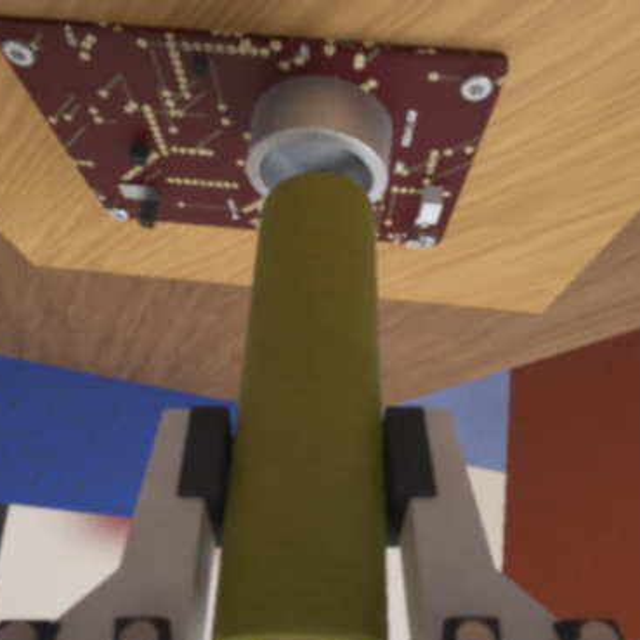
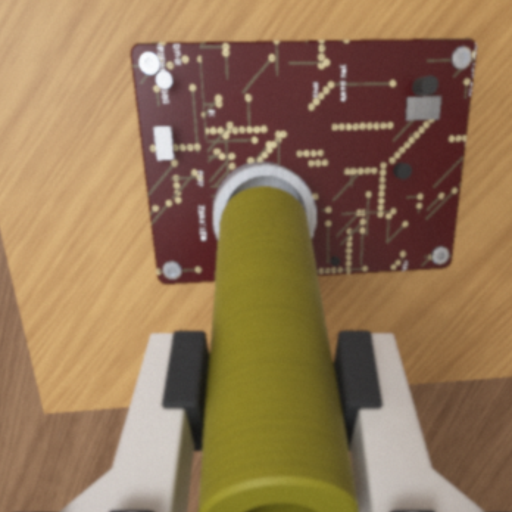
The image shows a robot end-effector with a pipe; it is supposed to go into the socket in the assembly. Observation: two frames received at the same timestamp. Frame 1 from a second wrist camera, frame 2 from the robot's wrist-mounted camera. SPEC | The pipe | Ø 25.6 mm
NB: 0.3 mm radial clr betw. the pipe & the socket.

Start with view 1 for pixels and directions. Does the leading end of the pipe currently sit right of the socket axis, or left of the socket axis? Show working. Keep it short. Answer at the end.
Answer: Tip at (317, 221), socket at (316, 178)
Gap along the axis ≈ 10.7 mm
Pushed straight in, it lands at (322, 178)
Its miss has a component of 6.9 px right
Scale that way ≈ 4.42 px/mm
Offset = 6.9 / 4.42 = 1.6 mm
=> right
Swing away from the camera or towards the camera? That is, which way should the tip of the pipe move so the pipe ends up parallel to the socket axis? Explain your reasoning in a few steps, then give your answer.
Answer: If it were straight, the pipe would be seen about 60° from end-on
It's seen about 40° from end-on
Its rear end leans 60 - 40 = 20° towards the camera, so its tip points away from the camera
=> towards
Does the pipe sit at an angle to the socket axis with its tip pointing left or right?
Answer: left
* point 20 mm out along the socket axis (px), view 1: (306, 259)
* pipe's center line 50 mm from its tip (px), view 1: (309, 412)
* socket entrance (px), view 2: (265, 219)
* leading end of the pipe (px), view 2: (263, 227)
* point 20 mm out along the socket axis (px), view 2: (272, 232)
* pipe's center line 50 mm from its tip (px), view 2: (269, 347)
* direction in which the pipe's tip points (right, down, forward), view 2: [-0.04, -0.68, 0.73]
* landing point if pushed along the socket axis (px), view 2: (260, 220)
